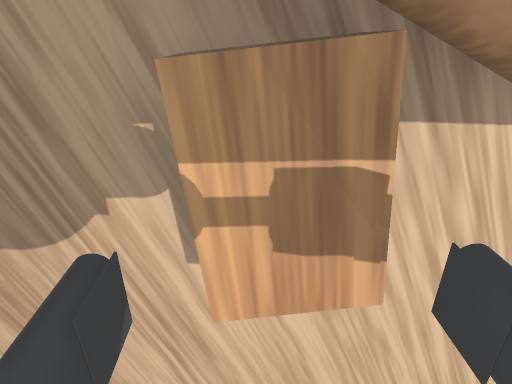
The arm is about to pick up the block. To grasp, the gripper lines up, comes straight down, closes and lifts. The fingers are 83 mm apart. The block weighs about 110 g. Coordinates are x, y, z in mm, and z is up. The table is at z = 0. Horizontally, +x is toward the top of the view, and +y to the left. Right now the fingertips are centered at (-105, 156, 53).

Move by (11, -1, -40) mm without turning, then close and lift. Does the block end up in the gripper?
Yes.

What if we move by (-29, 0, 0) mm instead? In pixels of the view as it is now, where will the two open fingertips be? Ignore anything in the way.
(142, 363) and (417, 353)

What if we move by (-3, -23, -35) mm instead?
(223, 225) and (448, 219)

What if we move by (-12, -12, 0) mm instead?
(176, 320) and (472, 310)

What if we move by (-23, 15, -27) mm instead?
(118, 286) and (346, 279)
